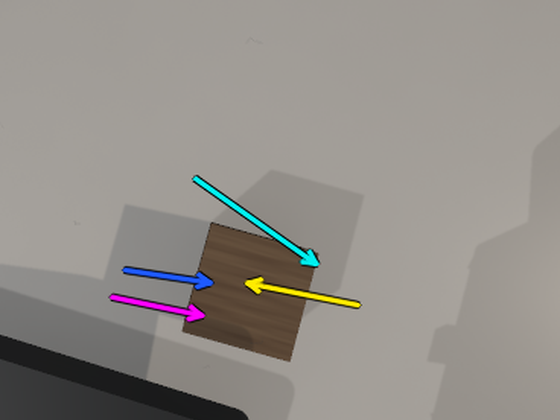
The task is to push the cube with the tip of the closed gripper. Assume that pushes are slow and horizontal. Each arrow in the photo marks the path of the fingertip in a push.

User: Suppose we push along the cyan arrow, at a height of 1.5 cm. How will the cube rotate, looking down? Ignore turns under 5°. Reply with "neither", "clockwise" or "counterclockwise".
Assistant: clockwise
